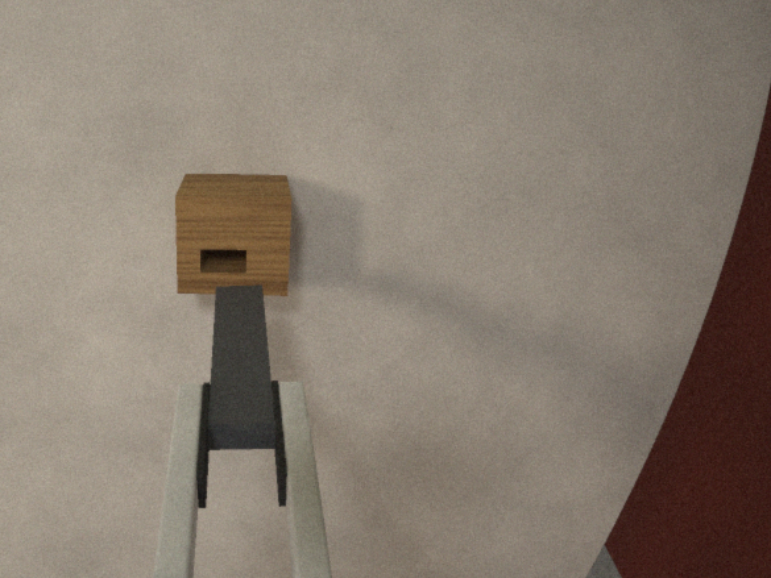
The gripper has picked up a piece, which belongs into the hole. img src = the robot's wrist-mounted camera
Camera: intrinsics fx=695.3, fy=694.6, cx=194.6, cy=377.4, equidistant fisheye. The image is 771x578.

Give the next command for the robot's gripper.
Roll the piece 2° clockwise, as seen from its back end. Shift the piece 7.4 mm left and 1.0 mm closer to the camera. Then push it straight in.
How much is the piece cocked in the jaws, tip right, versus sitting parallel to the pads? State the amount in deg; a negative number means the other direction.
0
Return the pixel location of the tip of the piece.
(239, 295)
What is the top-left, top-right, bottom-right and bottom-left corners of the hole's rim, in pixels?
(200, 249), (246, 250), (246, 273), (200, 272)
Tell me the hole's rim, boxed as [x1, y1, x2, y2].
[200, 249, 246, 273]
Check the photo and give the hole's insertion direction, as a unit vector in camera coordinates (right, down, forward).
[0.08, -0.48, 0.87]
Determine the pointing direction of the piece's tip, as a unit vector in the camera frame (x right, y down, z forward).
[0.05, -0.51, 0.86]
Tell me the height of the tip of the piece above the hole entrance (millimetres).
33.2 mm
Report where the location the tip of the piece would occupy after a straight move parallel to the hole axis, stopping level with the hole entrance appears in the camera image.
(241, 265)
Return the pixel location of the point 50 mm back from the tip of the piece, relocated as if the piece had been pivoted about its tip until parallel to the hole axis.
(235, 359)
